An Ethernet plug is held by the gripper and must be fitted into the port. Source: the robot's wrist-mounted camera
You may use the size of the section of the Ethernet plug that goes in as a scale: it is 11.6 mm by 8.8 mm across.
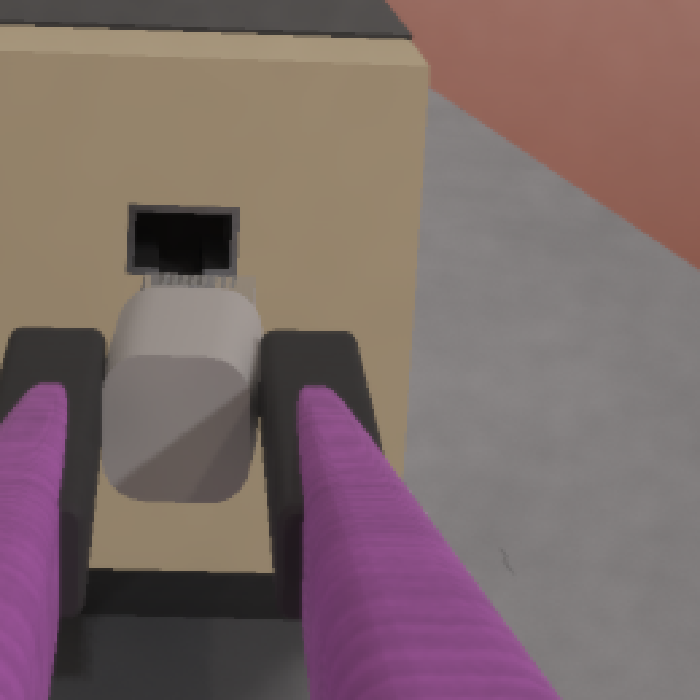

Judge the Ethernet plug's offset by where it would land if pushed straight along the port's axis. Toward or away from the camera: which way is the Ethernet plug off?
Toward the camera
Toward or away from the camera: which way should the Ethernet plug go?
Away from the camera
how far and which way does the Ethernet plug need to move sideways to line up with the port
1.3 mm left
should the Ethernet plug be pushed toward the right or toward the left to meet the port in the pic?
toward the left
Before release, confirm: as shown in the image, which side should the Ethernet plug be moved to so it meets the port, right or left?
Left
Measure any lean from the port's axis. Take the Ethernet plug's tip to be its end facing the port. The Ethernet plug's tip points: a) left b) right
b
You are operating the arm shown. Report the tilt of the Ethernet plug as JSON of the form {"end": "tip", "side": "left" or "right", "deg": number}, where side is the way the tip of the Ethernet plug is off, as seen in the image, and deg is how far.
{"end": "tip", "side": "right", "deg": 6}
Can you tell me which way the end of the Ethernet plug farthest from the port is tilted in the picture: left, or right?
Left
